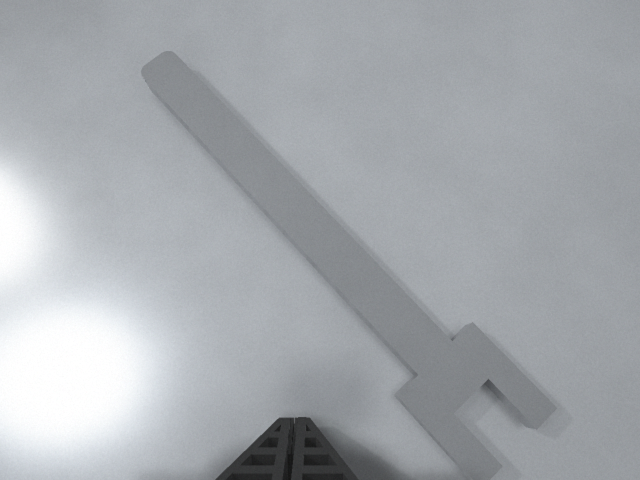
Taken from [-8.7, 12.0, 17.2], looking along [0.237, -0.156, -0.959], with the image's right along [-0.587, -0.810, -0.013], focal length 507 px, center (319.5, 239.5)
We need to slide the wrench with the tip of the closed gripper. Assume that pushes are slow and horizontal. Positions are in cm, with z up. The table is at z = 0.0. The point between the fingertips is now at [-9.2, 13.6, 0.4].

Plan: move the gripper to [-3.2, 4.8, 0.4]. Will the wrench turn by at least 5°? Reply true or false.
true

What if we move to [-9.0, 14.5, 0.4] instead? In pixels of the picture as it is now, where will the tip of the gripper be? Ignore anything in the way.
[268, 446]
